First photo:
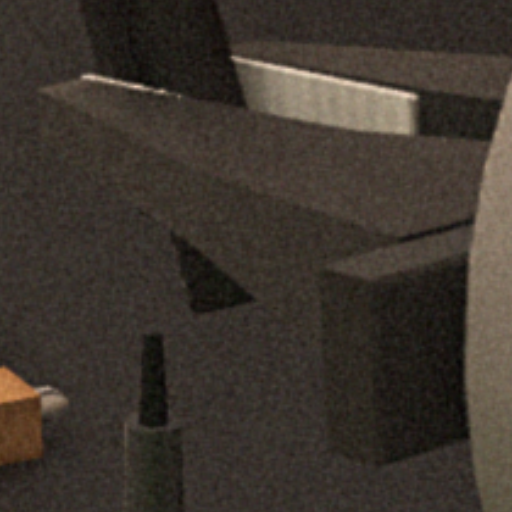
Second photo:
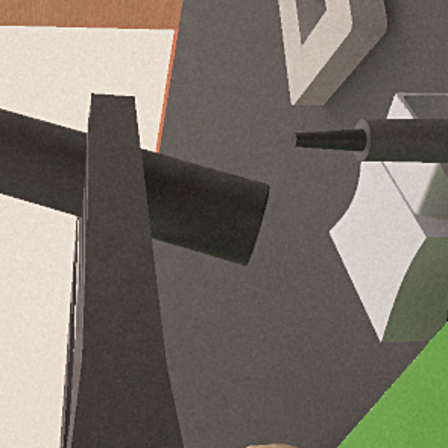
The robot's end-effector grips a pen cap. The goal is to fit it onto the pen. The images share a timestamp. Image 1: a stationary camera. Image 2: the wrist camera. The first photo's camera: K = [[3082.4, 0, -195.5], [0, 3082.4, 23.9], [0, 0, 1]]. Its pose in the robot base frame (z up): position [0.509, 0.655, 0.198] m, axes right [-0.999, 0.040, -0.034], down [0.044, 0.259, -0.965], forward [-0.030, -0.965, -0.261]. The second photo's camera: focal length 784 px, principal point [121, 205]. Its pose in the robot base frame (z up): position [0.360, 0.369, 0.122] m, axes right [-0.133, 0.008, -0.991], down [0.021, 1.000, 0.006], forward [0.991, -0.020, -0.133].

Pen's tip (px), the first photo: [152, 331]
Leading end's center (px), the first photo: [244, 298]
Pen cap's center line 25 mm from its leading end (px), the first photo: [174, 54]
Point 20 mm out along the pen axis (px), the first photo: [151, 146]
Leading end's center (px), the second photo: [258, 225]
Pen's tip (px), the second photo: [294, 139]
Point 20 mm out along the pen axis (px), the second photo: [152, 139]
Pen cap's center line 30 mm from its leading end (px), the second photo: [38, 162]
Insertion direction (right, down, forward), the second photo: [0.99, -0.01, 0.13]
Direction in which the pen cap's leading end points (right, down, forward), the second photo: [0.95, 0.28, -0.11]
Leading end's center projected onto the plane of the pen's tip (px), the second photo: [315, 225]
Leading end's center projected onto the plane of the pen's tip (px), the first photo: [244, 370]
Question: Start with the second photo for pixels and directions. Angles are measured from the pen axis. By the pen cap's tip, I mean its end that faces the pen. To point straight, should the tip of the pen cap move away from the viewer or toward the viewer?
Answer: away
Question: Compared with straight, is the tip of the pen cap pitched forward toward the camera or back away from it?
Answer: The tip is pitched forward toward the camera.
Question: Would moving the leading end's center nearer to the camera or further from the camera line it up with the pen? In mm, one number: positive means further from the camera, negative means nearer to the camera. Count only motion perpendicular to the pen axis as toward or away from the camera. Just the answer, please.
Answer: 8.0
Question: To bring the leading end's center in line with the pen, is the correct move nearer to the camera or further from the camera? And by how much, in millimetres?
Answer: Further, 8.0 mm
